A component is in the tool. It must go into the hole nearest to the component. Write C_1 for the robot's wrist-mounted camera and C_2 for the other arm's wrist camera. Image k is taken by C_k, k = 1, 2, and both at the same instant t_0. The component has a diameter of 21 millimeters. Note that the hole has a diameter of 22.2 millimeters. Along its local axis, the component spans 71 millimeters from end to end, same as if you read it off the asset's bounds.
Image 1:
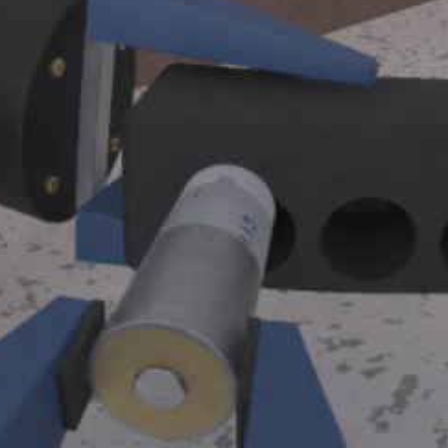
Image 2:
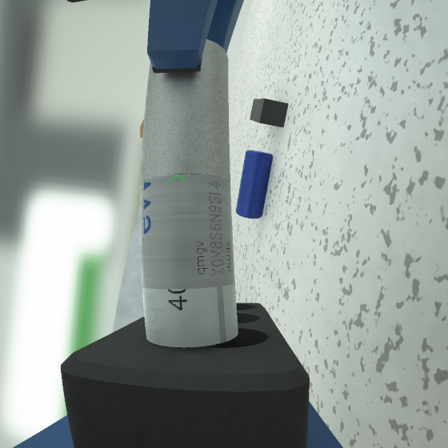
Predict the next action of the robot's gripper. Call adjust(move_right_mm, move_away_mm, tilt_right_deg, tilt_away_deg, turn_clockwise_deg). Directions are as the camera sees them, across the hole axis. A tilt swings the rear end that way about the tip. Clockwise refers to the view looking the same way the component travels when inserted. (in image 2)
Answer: adjust(7.1, 3.8, 3, 1, 0)
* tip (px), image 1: [227, 207]
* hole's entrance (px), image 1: [247, 234]
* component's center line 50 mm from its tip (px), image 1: [187, 316]
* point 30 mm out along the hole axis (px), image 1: [234, 303]
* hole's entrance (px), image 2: [222, 336]
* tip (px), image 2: [192, 336]
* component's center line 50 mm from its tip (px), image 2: [186, 125]
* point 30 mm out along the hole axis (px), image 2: [223, 213]
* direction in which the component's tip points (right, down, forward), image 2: [0.06, 0.99, -0.12]
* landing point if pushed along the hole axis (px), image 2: [192, 339]
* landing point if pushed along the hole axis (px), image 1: [228, 206]

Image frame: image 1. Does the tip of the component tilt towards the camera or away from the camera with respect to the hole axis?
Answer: away

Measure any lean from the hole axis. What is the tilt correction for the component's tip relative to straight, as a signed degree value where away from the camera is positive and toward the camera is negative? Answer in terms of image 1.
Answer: -3°
